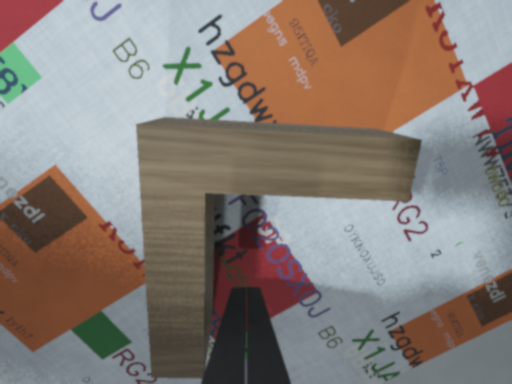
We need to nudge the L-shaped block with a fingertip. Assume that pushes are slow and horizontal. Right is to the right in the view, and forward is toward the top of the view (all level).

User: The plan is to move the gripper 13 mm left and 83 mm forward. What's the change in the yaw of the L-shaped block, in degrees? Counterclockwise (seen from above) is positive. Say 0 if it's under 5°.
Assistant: 0
